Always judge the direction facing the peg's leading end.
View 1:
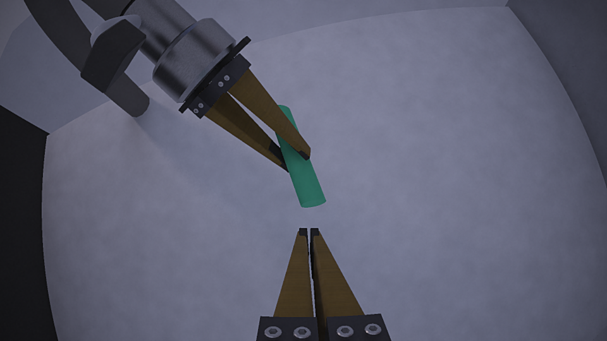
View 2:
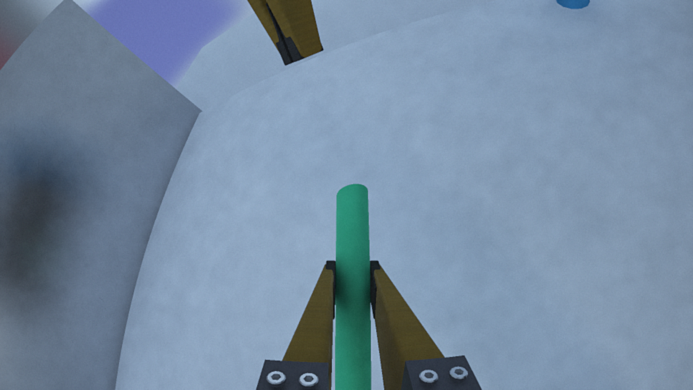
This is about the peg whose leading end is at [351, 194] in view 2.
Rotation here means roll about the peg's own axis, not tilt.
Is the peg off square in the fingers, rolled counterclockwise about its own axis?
Yes
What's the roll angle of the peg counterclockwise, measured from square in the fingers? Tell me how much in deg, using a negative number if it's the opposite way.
13
